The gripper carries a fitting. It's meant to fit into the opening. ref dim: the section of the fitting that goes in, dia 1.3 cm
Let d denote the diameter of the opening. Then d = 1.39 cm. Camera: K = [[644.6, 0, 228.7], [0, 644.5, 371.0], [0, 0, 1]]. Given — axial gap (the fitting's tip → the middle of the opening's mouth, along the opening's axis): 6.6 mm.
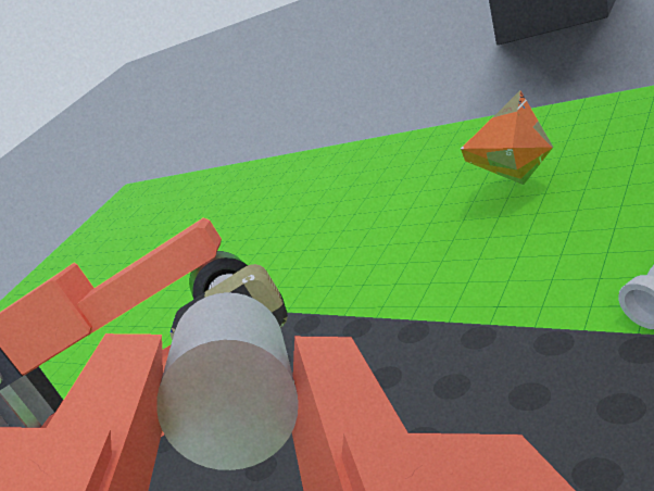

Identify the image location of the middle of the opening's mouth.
(226,291)

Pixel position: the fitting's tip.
(229,295)

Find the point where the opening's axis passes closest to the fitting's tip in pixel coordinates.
(228,295)

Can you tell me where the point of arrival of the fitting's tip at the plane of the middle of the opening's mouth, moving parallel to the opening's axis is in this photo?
(226,291)

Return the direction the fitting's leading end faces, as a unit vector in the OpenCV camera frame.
[0.00, -0.35, 0.94]

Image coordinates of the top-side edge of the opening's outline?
(226,269)

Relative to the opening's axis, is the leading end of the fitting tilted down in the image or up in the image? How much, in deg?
5° up

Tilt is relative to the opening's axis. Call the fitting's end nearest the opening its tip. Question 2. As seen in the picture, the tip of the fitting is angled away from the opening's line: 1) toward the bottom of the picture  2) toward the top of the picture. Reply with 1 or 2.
2

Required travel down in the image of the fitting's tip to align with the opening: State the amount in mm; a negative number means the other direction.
0.0

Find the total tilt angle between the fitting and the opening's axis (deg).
8

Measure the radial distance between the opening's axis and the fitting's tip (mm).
0.1
